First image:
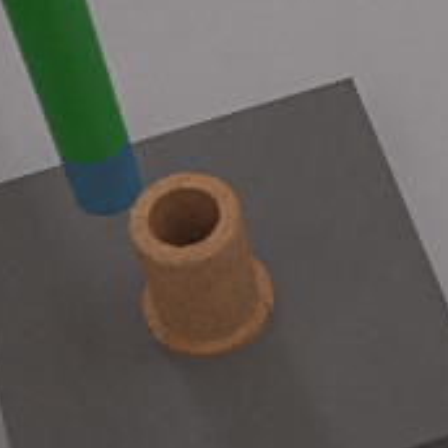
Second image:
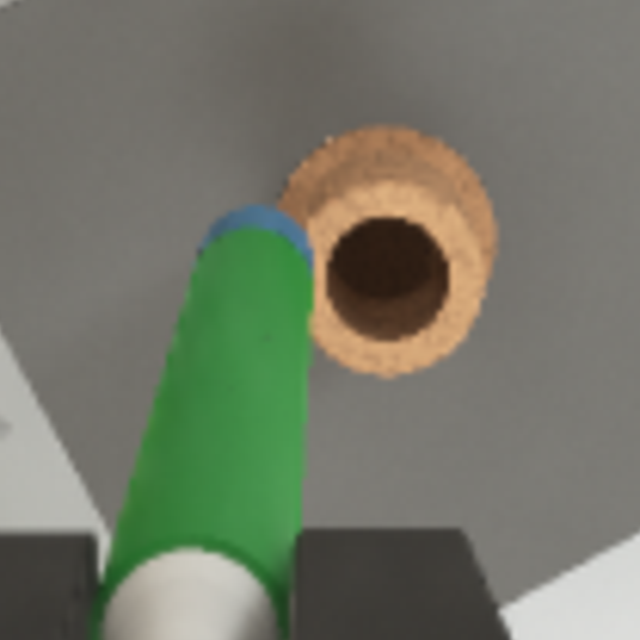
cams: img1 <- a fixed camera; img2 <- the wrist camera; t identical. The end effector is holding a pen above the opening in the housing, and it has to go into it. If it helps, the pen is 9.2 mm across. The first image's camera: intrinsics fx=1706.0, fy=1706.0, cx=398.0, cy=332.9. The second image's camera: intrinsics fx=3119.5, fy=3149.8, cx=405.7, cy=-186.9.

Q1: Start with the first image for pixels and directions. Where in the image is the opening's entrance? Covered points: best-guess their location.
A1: [183, 216]

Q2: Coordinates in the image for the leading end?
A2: [109, 192]

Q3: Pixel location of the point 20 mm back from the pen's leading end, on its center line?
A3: [77, 97]

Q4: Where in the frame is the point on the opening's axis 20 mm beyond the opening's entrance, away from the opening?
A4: [159, 132]

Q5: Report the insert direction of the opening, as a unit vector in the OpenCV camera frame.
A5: [0.06, 0.51, 0.86]

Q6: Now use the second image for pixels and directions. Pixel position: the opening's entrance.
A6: [387, 278]

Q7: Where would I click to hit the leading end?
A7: [256, 263]

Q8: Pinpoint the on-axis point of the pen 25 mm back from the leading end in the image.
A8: [246, 319]

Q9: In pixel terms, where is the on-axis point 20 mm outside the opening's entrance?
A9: [390, 320]

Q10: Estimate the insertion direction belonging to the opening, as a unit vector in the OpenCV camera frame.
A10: [-0.02, -0.01, 1.00]

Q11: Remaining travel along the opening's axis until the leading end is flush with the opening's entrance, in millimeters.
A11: 19.8 mm

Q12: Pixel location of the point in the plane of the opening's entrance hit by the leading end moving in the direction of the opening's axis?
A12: [263, 226]

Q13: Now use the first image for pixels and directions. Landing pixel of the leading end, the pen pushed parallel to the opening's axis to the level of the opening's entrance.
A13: [137, 273]

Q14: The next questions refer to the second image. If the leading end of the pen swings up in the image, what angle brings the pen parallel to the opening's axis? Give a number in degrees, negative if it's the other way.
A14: -0.1

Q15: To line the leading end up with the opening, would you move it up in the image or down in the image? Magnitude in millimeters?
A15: 4.4 mm down

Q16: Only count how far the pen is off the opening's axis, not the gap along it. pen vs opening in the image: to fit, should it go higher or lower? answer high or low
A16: low
